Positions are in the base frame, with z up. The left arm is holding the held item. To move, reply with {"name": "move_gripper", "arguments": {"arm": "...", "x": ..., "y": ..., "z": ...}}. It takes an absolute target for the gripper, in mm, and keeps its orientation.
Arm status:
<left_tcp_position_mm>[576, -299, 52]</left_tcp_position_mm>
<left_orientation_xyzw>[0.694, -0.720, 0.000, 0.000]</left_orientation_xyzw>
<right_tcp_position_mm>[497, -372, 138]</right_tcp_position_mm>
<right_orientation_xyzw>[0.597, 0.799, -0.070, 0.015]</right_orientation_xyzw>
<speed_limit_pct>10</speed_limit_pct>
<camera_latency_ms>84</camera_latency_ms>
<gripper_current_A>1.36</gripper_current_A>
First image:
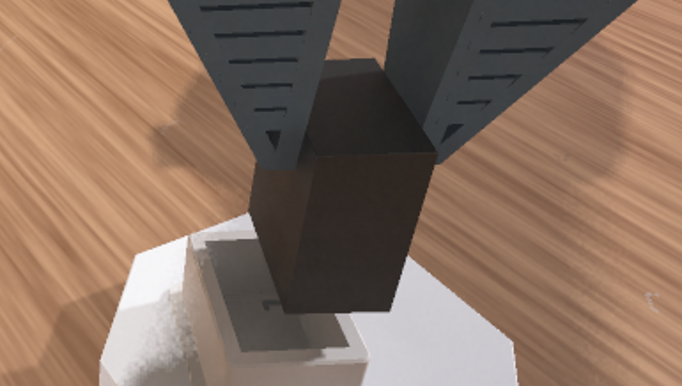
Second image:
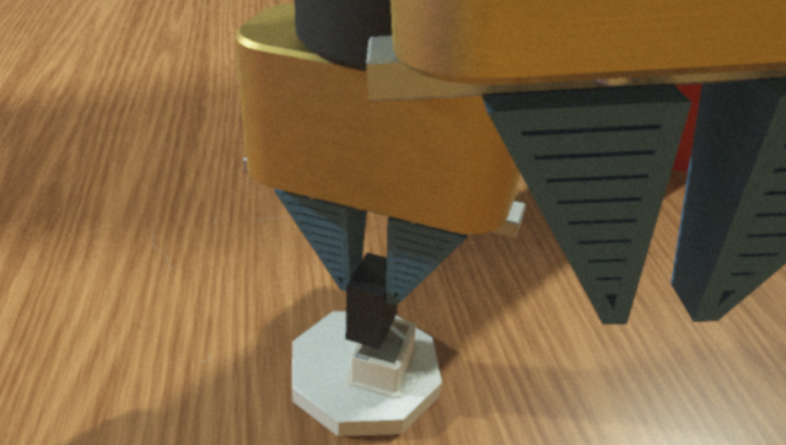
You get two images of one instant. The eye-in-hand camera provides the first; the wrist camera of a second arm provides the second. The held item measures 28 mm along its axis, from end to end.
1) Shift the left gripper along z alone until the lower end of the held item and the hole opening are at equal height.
{"name": "move_gripper", "arguments": {"arm": "left", "x": 576, "y": -299, "z": 46}}
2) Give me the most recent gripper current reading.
1.36 A
